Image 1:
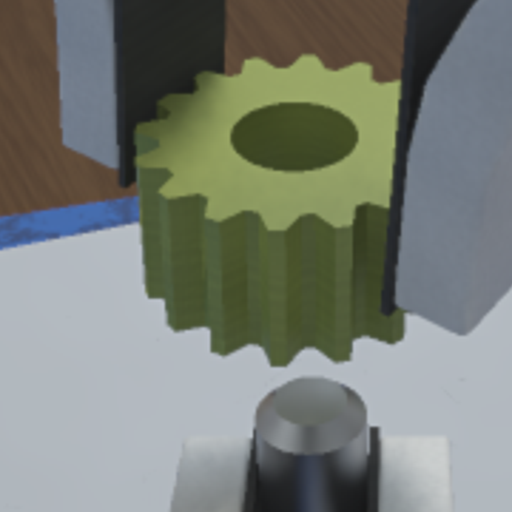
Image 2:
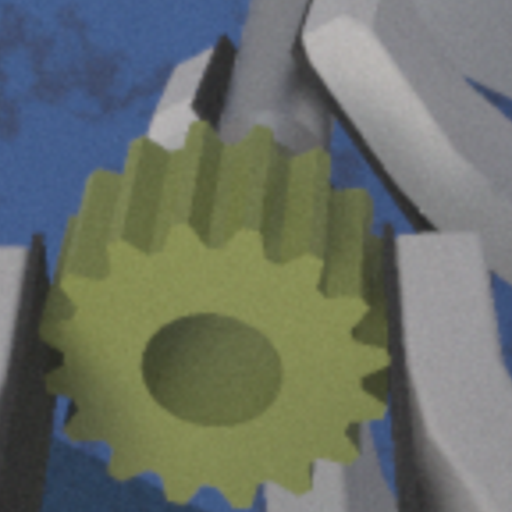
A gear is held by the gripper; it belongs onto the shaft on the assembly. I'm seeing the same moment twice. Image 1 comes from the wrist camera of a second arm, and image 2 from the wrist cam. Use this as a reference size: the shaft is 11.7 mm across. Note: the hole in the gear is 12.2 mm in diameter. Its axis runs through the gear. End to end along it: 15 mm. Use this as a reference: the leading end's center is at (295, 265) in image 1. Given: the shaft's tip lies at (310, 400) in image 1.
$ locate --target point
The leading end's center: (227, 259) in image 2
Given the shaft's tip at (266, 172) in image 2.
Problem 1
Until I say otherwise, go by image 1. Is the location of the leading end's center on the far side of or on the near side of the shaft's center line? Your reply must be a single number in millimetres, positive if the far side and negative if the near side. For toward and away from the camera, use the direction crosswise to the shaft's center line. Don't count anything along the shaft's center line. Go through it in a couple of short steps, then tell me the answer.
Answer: Image 1: leading end at (295, 265), shaft at (310, 400)
Image 2: leading end at (227, 259), shaft at (266, 172)
Let g be the gap along the axis, d the offset away from image 1's camera, and s the offset to the right in image 1
s ≈ -0.6 mm
In image 1 it looks 13.2 mm out along the axis: 0.76 g + 0.65 d = 13.2
In image 2 it looks 8.5 mm out along the axis: 0.58 g - 0.52 d - 0.63 s = 8.5
Solving: g = 15.7 mm, d = 1.9 mm
Answer: 1.9
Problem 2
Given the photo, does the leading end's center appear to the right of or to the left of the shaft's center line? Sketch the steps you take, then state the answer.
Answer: Leading end at (295, 265), shaft at (310, 400)
Gap along the axis ≈ 15.8 mm
Pushed straight on, it lands at (303, 388)
Its miss has a component of 5.8 px left
Scale that way ≈ 9.65 px/mm
Offset = 5.8 / 9.65 = 0.6 mm
Answer: Left
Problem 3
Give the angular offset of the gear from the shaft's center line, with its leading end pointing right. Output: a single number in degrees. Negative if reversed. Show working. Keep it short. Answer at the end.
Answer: Leading end at (295, 265)
10 mm back along its center line: (294, 182)
If it were straight, that would be at (290, 180)
The difference has a component of 4.2 px right
At about 10.38 px/mm, that's 4.2 / 10.38 = 0.4 mm
Its tail end leans asin(0.4 / 10) = 2° that way, so its leading end points left
Answer: -2
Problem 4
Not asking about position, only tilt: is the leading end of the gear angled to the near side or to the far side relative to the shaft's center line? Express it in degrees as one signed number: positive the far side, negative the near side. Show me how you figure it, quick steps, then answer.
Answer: If it were straight, the gear would be seen about 54° from end-on
It's seen about 52° from end-on
Its tail end leans 54 - 52 = 2° to the near side, so its leading end points to the far side
Answer: 2
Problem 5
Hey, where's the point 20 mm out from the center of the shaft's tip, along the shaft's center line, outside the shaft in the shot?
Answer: (300, 240)
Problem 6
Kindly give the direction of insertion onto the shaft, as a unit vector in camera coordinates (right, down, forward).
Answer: [0.05, 0.88, 0.47]
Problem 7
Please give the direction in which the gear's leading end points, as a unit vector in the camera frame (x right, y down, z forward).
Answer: [0.01, 0.86, 0.50]
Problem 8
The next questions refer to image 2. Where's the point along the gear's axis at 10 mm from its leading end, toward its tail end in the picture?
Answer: (217, 330)
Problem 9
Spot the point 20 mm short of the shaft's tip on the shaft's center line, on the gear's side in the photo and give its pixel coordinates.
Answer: (239, 299)
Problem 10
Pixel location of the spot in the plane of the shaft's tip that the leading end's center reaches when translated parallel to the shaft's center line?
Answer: (250, 162)
